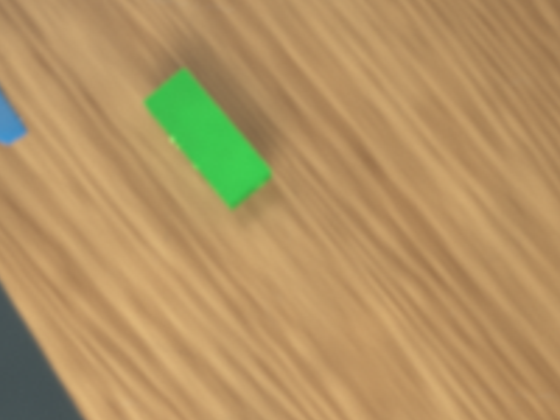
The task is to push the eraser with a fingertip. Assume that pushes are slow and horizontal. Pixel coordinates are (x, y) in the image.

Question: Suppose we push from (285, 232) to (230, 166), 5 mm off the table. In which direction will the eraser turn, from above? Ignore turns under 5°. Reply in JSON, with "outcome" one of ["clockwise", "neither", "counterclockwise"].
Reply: {"outcome": "neither"}
